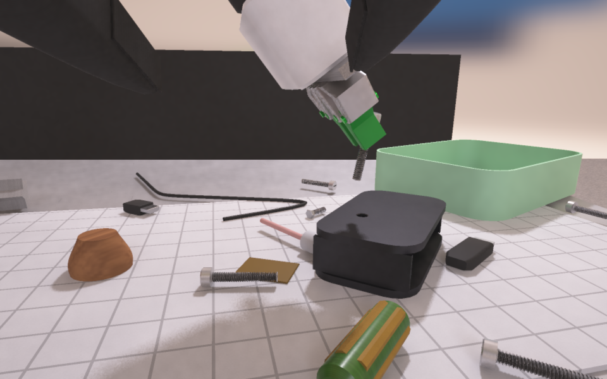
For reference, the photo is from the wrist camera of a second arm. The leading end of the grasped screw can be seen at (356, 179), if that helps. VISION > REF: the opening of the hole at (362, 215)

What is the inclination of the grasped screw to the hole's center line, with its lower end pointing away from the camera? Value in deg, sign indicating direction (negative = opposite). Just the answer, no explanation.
2

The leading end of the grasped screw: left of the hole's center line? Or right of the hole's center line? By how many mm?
4.9 mm left

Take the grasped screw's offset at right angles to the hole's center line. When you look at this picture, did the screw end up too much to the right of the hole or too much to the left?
left

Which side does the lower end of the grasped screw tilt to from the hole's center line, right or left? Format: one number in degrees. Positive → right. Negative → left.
-10

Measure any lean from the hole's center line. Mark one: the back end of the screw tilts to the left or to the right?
right
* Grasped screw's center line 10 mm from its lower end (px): (359, 164)
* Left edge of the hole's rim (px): (356, 214)
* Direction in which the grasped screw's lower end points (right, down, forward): [-0.18, 0.93, 0.30]
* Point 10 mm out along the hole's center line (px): (362, 200)
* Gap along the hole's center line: 24.1 mm
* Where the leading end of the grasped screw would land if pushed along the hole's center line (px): (354, 214)
